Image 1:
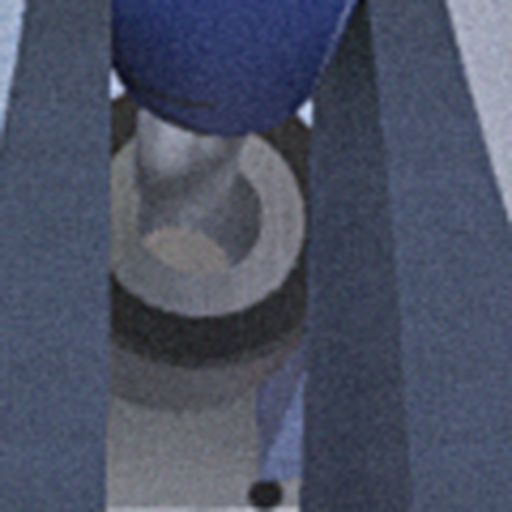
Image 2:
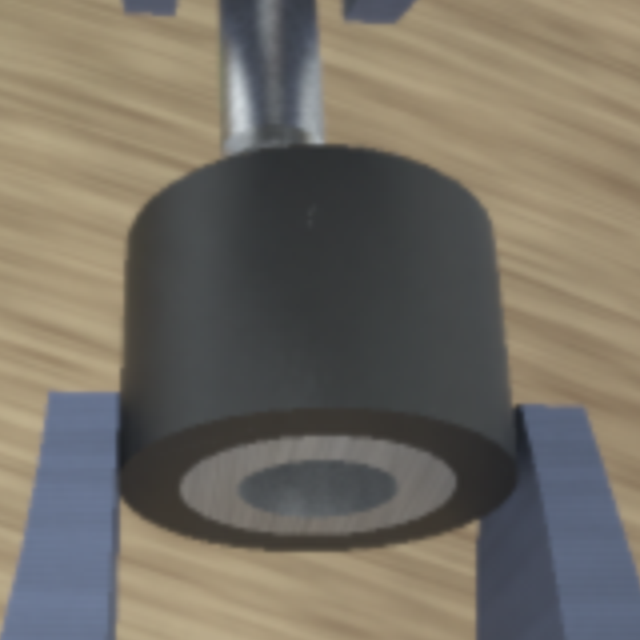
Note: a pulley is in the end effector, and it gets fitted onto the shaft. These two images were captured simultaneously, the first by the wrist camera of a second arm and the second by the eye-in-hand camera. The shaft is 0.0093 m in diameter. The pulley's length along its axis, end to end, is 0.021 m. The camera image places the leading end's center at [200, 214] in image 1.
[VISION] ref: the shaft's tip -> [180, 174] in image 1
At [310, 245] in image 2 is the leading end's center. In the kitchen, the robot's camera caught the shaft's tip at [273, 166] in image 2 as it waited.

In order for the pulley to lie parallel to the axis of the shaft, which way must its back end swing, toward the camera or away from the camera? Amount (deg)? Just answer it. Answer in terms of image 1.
1° toward

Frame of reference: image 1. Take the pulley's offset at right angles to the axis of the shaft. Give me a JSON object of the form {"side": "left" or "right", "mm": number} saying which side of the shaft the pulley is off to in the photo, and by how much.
{"side": "right", "mm": 3}

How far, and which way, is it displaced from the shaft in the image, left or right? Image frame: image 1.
3 mm right

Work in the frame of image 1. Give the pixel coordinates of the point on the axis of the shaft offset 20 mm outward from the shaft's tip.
[161, 247]

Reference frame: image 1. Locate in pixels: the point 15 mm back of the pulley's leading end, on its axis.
[184, 261]

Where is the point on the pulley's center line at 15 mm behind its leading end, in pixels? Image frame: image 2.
[316, 413]

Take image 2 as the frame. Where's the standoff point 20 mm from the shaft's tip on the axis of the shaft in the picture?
[279, 375]

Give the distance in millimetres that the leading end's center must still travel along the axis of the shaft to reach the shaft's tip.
8 mm

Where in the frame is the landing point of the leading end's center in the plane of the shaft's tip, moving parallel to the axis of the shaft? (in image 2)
[306, 163]

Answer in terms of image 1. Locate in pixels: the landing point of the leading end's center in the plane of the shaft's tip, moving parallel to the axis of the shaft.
[210, 182]
